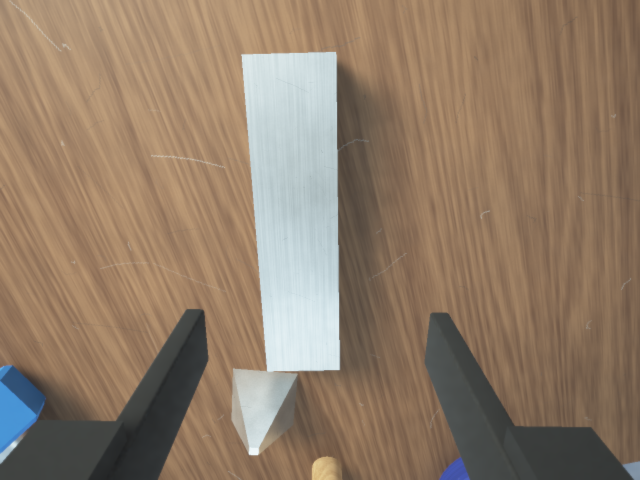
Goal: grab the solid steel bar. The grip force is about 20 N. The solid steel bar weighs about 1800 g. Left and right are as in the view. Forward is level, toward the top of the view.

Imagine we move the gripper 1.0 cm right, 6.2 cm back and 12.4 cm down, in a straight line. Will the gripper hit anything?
Yes.

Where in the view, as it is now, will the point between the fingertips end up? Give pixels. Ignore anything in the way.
[334, 312]

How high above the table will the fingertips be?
0.0 cm

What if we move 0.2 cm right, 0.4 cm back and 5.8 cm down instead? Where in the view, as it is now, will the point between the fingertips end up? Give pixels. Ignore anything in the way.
[321, 273]

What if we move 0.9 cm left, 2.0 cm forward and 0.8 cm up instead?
[286, 292]

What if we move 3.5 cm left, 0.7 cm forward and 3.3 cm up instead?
[171, 384]

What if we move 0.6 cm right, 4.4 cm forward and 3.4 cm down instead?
[333, 182]

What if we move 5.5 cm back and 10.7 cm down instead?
[318, 316]

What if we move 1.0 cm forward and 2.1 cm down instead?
[317, 279]

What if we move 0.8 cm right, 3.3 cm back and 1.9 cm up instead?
[344, 461]
